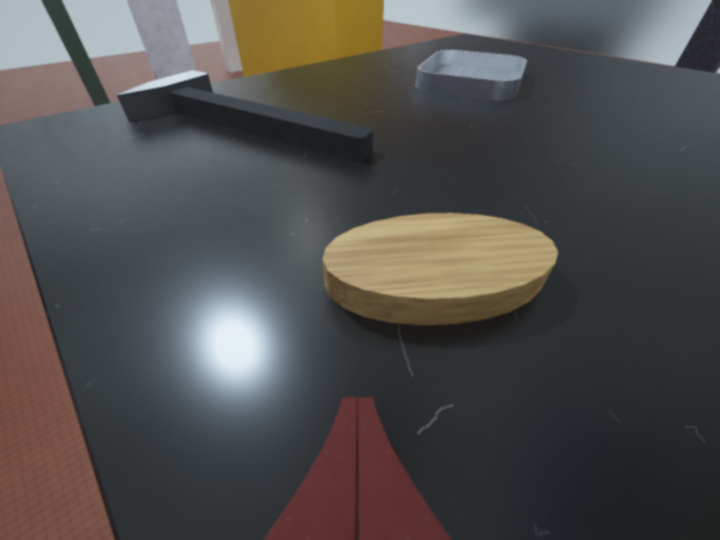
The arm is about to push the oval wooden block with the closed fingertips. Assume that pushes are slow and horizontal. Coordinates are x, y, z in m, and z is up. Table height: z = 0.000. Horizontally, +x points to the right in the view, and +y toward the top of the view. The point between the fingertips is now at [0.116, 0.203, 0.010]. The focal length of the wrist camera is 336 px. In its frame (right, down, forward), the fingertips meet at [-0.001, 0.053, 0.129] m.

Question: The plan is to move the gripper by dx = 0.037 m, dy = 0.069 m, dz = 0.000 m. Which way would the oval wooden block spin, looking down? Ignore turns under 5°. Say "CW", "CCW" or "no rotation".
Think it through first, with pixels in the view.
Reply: The push goes from [357, 408] to [427, 281].
In the view, it goes mostly up.
The center of mass is at [438, 263].
The push's line passes through the center of mass.
Pushing up, through the center of mass, slides it with almost no turn.
Answer: no rotation
